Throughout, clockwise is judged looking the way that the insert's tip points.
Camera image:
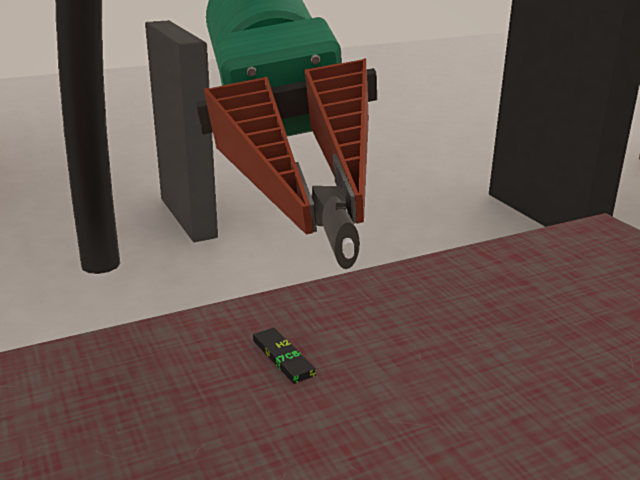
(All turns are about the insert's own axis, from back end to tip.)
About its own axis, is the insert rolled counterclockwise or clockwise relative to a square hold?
Counterclockwise
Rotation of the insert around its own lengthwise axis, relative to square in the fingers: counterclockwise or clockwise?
Counterclockwise
